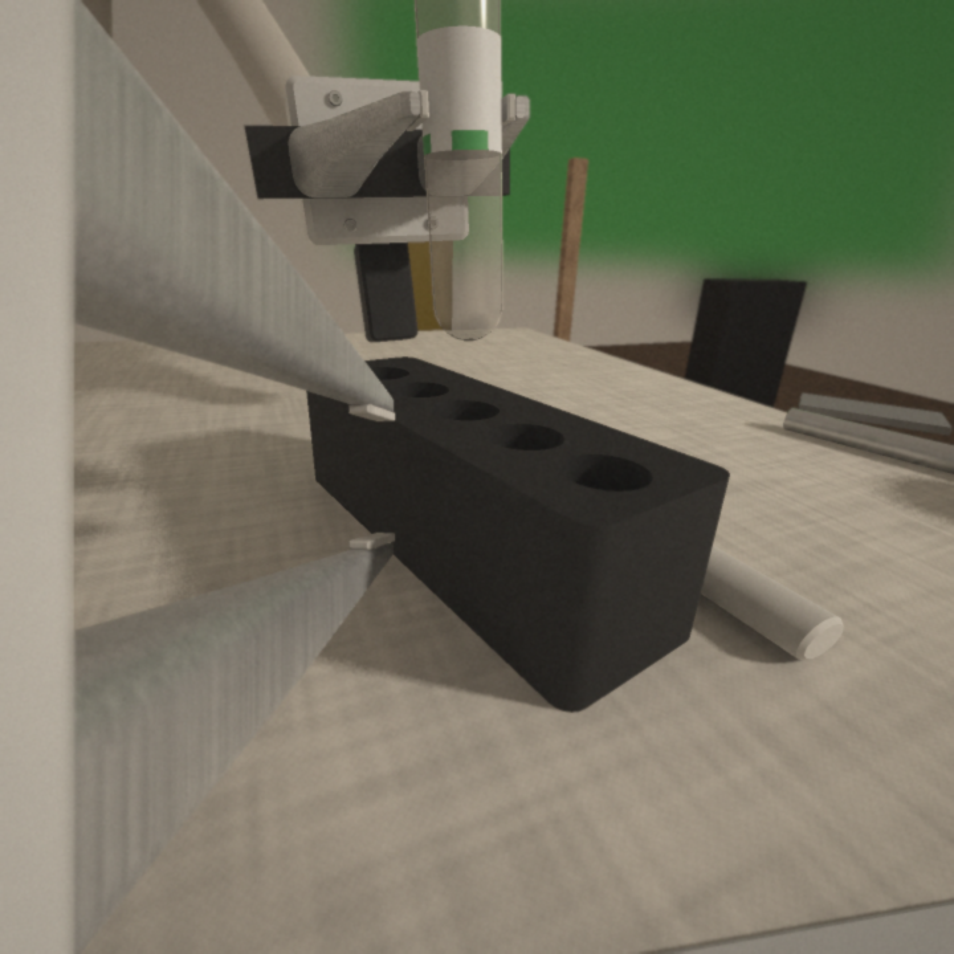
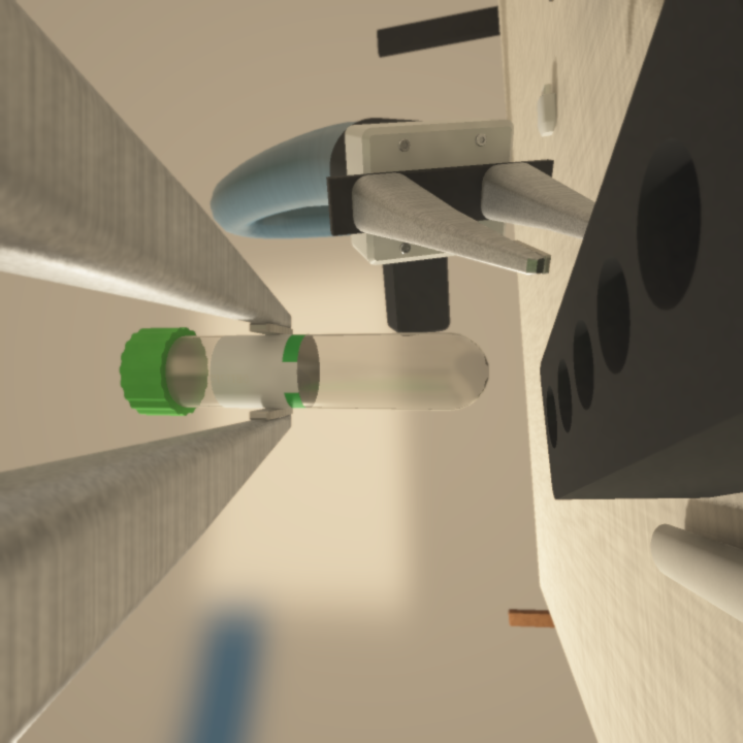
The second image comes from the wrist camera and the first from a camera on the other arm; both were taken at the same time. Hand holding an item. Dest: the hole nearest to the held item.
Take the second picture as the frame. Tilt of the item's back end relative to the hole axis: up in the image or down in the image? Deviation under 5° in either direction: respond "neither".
neither

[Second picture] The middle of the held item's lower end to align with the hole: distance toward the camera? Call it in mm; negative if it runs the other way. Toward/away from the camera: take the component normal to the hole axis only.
1.8
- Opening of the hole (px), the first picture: [465, 409]
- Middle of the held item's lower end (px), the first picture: [469, 340]
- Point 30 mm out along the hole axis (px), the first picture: [467, 301]
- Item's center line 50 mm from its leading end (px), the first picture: [461, 121]
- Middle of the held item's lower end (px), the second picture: [488, 371]
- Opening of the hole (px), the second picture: [582, 364]
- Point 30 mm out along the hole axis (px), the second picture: [445, 373]
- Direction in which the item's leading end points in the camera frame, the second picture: [0.98, 0.00, -0.19]
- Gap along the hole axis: 20.2 mm
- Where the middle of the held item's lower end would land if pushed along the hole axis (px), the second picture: [581, 365]
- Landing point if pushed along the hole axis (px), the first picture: [467, 411]

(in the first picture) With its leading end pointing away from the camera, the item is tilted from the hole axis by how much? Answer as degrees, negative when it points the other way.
1
